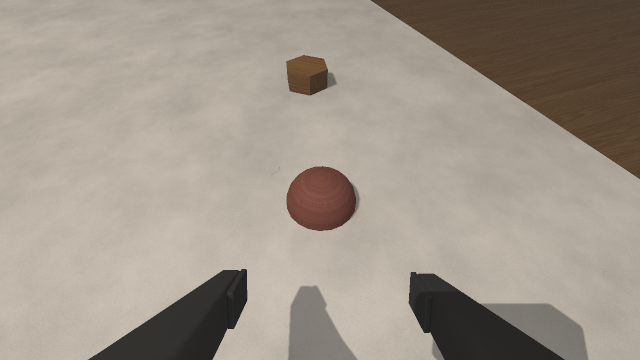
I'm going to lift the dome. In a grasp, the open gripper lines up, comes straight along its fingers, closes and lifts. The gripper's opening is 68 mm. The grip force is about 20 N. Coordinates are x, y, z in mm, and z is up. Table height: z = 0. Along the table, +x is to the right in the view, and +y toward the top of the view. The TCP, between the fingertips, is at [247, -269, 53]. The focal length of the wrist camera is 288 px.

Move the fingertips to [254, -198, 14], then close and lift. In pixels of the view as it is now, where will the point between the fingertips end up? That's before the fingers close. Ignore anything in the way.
[334, 205]

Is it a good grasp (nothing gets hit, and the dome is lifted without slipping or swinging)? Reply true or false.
false

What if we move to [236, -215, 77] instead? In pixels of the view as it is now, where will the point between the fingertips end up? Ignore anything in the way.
[304, 156]

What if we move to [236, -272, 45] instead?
[301, 300]

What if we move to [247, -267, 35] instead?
[327, 297]

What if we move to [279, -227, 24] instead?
[379, 235]
